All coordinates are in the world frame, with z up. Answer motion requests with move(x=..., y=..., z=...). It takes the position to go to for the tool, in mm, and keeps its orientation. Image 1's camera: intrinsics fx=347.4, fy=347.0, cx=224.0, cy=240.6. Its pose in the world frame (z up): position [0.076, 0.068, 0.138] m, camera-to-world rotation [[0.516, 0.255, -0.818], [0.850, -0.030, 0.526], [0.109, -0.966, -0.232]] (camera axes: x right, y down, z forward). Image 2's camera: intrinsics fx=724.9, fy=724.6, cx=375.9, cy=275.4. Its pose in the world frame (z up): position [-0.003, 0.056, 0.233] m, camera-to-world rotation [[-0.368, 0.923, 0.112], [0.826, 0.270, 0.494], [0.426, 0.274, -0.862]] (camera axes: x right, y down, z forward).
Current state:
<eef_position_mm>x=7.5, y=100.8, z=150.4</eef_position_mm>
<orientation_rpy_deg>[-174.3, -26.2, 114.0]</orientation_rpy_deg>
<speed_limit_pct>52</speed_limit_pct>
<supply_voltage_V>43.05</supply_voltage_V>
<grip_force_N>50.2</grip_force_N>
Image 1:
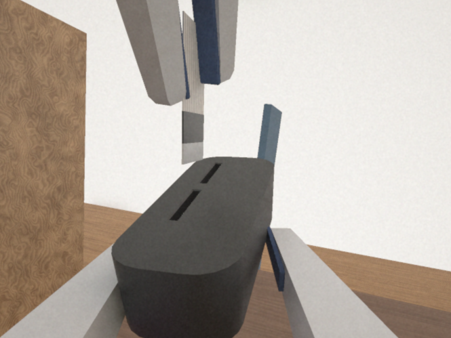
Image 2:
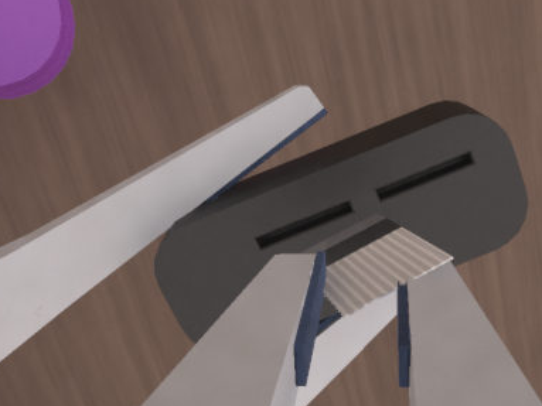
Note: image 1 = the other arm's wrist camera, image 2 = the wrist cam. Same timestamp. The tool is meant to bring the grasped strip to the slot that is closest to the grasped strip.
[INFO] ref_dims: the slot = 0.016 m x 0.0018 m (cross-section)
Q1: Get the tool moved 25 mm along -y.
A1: move(x=7.5, y=75.8, z=150.4)

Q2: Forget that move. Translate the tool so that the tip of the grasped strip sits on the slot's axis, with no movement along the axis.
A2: move(x=9.8, y=97.3, z=149.0)
